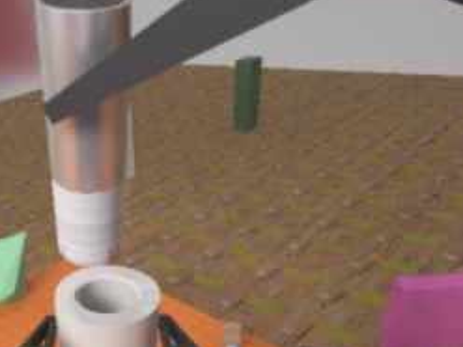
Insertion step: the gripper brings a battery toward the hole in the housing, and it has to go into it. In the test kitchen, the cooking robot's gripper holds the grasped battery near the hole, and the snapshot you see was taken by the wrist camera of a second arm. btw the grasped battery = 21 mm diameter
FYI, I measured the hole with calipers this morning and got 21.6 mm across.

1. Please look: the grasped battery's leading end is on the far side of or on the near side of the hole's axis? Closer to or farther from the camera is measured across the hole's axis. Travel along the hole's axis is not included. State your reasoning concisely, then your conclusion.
Tip at [91, 244], hole at [107, 293]
Gap along the axis ≈ 21.0 mm
Pushed straight in, it lands at [92, 297]
Its miss has a component of 3.7 px to the near side
Scale that way ≈ 1.66 px/mm
Offset = 3.7 / 1.66 = 2.2 mm
Answer: Near side
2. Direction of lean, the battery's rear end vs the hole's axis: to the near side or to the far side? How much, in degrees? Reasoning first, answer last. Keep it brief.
If it were straight, the battery would be seen about 61° from end-on
It's seen about 49° from end-on
Its rear end leans 61 - 49 = 12° to the near side, so its tip points to the far side
Answer: Near side, 12°
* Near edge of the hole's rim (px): [108, 311]
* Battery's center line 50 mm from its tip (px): [86, 89]
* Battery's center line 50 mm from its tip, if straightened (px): [85, 78]
